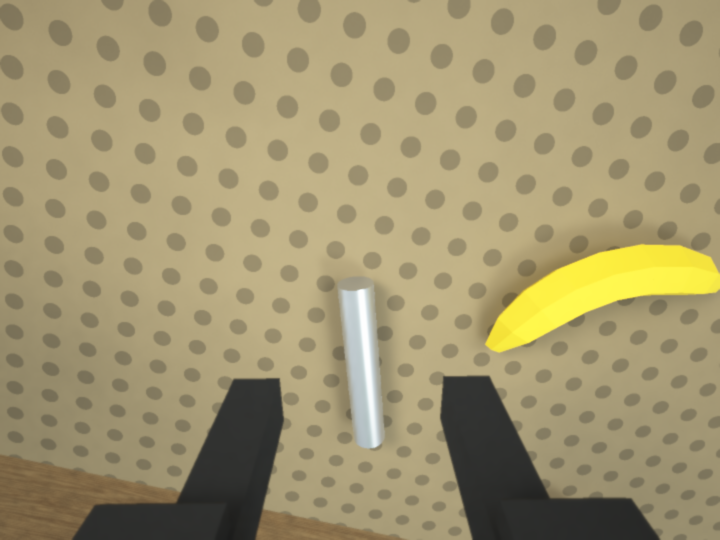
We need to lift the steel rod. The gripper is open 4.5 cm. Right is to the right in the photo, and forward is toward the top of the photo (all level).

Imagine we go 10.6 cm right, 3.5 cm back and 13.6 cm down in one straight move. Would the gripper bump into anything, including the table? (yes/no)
yes
